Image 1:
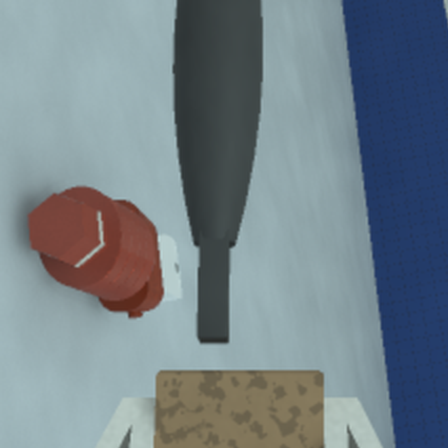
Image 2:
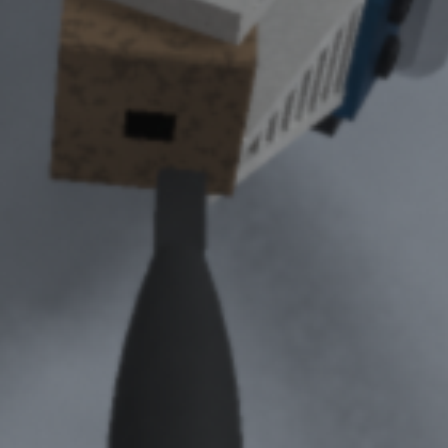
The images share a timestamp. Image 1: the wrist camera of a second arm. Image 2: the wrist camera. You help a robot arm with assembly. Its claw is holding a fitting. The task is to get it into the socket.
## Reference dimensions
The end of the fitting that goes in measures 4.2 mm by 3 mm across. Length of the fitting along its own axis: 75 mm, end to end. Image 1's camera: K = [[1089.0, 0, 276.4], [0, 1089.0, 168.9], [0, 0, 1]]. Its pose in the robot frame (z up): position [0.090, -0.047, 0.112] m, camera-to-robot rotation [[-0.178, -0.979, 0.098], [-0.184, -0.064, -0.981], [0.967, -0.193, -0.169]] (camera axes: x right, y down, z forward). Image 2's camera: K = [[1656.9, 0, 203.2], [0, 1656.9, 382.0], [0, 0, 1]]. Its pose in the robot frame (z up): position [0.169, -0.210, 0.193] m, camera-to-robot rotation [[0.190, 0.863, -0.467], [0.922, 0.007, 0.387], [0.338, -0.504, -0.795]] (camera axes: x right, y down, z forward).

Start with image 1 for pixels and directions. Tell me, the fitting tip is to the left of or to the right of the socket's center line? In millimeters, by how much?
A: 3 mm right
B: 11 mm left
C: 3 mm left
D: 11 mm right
C
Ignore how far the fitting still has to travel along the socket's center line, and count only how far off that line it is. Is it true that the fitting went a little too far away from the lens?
No
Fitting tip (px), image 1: (212, 341)
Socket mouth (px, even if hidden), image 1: (242, 381)
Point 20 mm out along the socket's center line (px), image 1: (244, 194)
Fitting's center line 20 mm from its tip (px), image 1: (216, 154)
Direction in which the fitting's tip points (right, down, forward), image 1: [0.00, 0.95, -0.32]
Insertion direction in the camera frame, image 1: [0.00, 0.95, -0.32]
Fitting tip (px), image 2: (180, 181)
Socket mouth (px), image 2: (149, 126)
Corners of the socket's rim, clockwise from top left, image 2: (125, 109), (177, 114), (173, 142), (122, 137)
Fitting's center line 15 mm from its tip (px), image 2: (177, 304)
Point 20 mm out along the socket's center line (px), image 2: (143, 288)
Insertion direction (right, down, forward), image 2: [0.00, -0.76, 0.65]
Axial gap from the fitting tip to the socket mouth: 4 mm
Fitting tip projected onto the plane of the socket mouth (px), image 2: (180, 153)
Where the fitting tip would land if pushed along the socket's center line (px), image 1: (212, 377)
